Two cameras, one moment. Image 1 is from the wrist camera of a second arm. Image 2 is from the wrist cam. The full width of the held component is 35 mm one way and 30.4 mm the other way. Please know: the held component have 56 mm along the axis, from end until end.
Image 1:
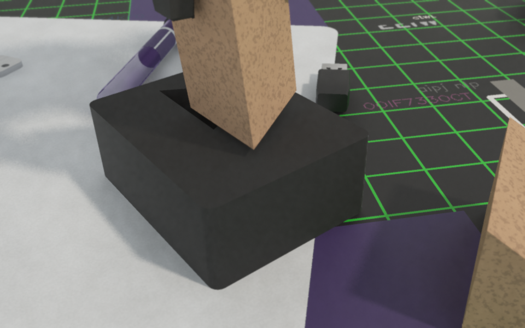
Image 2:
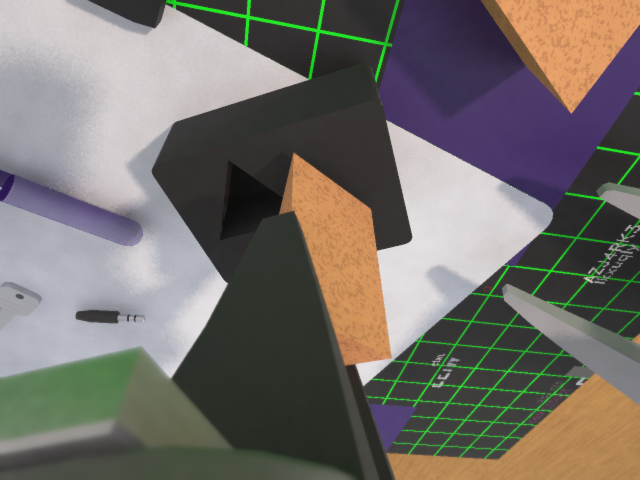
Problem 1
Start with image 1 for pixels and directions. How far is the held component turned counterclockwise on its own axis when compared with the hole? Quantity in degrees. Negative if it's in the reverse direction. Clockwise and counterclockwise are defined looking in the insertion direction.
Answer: 0
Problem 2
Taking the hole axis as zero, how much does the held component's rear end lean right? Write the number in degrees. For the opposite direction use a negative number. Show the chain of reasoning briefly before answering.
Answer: Tip at (246, 114)
30 mm back along its center line: (232, 22)
If it were straight, that would be at (242, 20)
The difference has a component of 9.9 px left
At about 3.55 px/mm, that's 9.9 / 3.55 = 2.8 mm
Its rear end leans asin(2.8 / 30) = 5° that way, so its tip points right
=> -5
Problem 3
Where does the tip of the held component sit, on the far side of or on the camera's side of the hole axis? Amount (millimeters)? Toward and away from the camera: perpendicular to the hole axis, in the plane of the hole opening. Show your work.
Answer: Image 1: tip at (246, 114), hole at (210, 99)
Image 2: tip at (313, 199), hole at (253, 207)
Let g be the gap along the axis, d the offset away from image 1's camera, and s the offset to the right in image 1
s ≈ 11.5 mm
In image 1 it looks -5.3 mm out along the axis: 0.89 g + 0.46 d - 0.02 s = -5.3
In image 2 it looks 19.3 mm across the axis (right is positive): -1.0 d + 0.05 s = 19.3
Solving: g = 4.0 mm, d = -18.7 mm
=> 18.7 mm to the camera's side
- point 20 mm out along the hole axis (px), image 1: (205, 44)
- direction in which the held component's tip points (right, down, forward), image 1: [0.12, 0.81, 0.58]
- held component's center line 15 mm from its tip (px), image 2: (313, 232)
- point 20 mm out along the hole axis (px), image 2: (247, 246)
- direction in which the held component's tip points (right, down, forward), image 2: [-0.02, -0.74, 0.67]
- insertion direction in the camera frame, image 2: [-0.02, -0.67, 0.74]
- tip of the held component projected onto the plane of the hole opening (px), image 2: (313, 192)
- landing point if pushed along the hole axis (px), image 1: (247, 124)
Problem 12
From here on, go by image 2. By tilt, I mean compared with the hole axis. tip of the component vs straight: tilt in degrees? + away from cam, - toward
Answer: -6°
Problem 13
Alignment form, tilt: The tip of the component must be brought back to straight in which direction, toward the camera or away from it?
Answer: The tip must be brought back 6° away from the camera.
